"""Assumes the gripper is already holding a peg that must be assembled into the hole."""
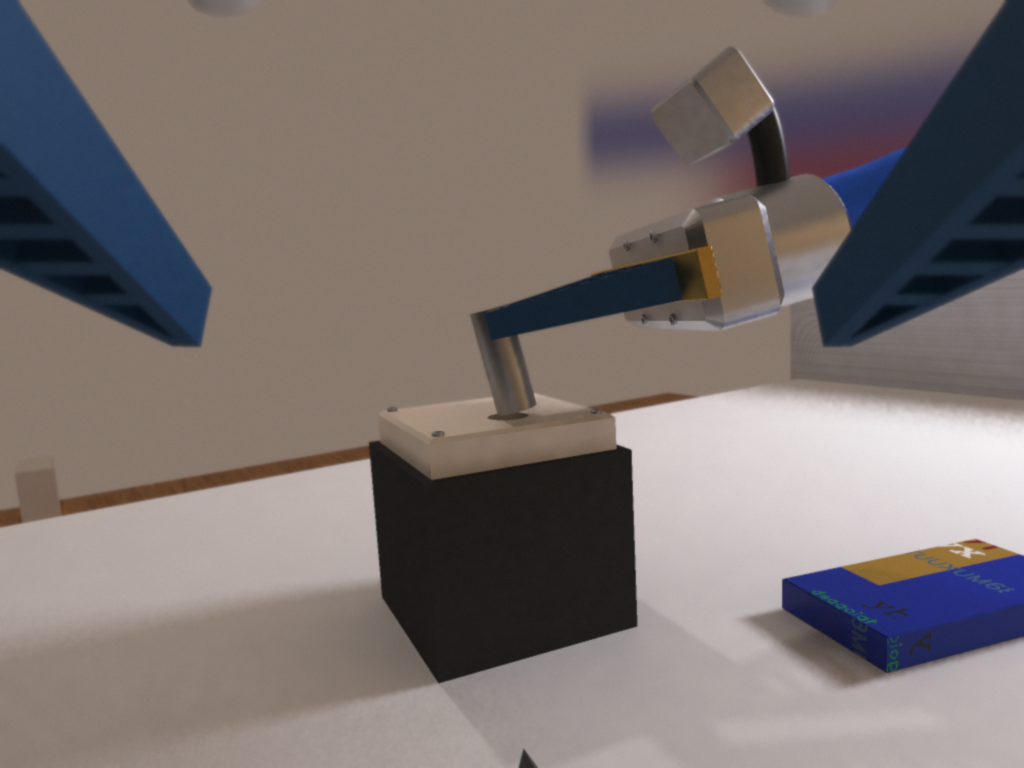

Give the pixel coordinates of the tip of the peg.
(517, 409)
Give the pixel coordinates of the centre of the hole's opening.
(507, 416)
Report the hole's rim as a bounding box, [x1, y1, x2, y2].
[487, 412, 528, 420]
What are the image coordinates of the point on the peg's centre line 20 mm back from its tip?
(504, 362)
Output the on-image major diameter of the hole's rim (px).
41
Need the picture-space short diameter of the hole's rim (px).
8
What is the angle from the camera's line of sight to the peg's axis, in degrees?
81
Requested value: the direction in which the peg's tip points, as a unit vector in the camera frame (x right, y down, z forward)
[0.26, 0.96, 0.13]
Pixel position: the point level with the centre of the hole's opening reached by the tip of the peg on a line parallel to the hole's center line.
(517, 416)
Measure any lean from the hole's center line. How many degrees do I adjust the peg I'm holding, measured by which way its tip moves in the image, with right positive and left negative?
-12°
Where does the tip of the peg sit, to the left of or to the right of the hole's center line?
Right
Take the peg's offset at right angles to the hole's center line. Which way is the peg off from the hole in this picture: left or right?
right
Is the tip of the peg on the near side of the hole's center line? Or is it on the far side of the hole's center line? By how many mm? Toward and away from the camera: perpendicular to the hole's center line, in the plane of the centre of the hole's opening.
Can't tell exactly from this view: probably between 8.0 mm to the near side and 2.0 mm to the far side. A closer look or another angle would help.
